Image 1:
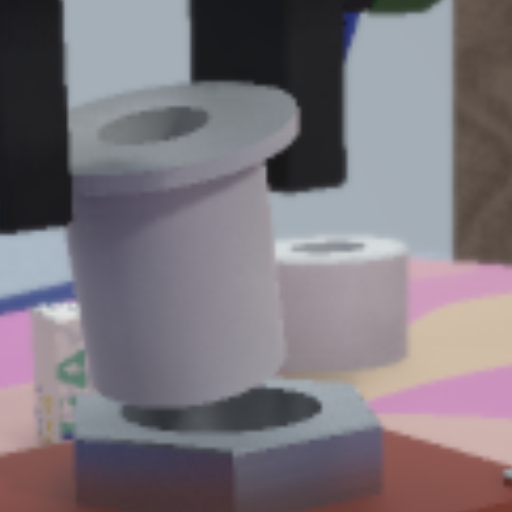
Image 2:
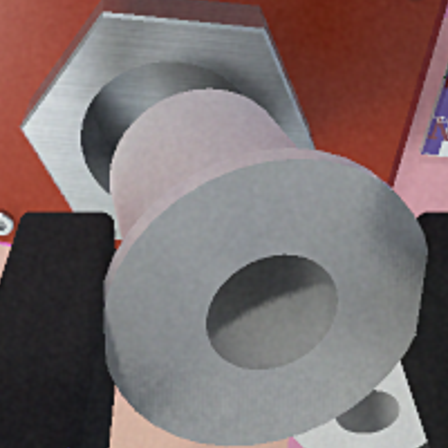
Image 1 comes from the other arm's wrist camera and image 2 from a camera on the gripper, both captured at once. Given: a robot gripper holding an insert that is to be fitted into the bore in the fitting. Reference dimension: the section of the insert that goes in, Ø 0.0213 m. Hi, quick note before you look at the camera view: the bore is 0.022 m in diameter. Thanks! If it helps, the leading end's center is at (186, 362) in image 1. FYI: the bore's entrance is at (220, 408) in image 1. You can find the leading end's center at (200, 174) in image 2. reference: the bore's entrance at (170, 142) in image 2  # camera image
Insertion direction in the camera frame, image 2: [0.00, -0.49, 0.87]
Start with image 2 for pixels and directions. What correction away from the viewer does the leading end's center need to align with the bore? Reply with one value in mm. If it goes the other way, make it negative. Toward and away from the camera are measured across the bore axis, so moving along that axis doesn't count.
-1.0
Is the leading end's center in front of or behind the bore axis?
Behind
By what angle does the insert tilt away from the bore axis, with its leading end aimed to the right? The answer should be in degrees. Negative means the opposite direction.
-12
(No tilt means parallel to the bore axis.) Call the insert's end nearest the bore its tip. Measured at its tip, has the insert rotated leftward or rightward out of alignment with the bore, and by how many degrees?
Leftward, 12°
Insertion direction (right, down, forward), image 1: [0.07, 0.97, 0.23]
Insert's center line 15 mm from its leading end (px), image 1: (168, 232)
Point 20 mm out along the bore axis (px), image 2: (166, 247)
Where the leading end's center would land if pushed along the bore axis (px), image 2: (199, 149)
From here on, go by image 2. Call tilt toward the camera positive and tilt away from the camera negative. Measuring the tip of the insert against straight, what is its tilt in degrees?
-7°
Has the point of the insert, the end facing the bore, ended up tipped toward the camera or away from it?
Away from it
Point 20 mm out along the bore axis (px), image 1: (214, 225)
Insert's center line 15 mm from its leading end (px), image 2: (235, 242)
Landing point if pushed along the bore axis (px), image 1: (188, 412)
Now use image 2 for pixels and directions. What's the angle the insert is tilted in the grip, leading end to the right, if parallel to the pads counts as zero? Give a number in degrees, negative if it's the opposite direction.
-12
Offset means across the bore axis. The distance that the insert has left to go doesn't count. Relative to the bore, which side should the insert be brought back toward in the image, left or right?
Left
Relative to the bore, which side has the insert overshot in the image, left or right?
Right
